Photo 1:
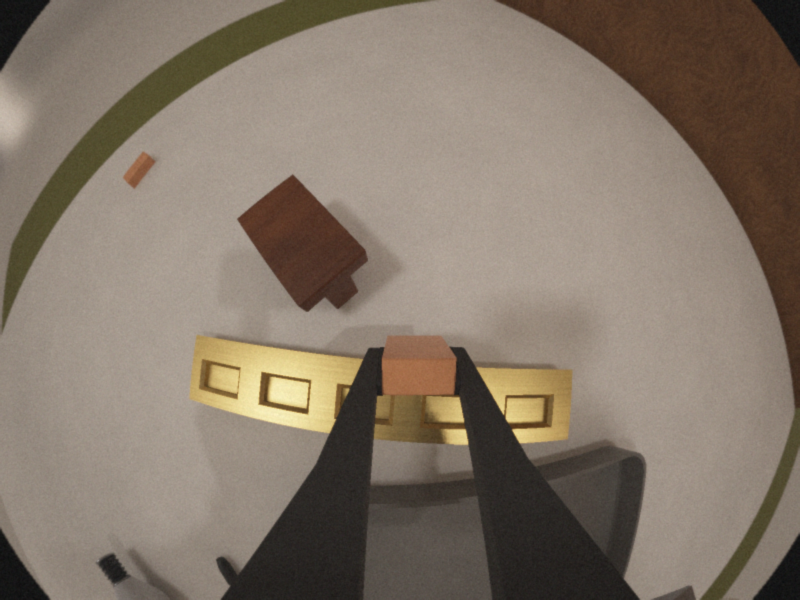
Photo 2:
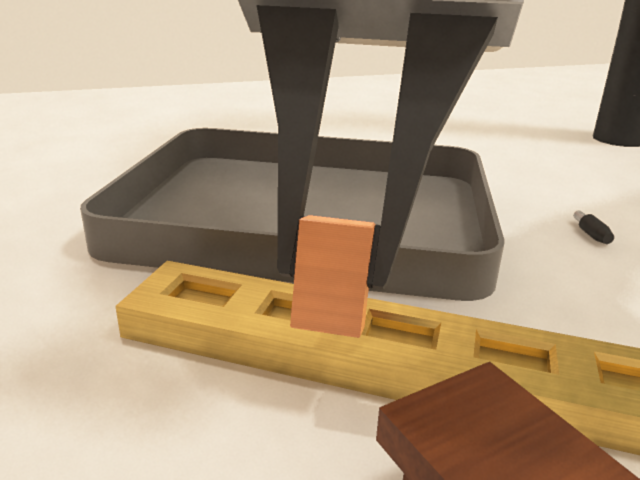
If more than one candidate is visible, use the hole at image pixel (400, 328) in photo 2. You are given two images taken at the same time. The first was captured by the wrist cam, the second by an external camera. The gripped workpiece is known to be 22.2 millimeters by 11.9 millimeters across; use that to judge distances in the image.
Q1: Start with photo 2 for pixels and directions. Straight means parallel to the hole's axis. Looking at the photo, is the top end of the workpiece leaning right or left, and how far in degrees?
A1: Right, 2°

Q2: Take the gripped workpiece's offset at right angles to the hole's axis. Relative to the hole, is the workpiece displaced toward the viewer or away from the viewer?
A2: Toward the viewer

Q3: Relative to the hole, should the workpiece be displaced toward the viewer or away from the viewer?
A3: Away from the viewer

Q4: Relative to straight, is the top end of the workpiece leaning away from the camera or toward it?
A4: It leans 19 degrees away from the camera.

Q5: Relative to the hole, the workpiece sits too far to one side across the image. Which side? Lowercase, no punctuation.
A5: left
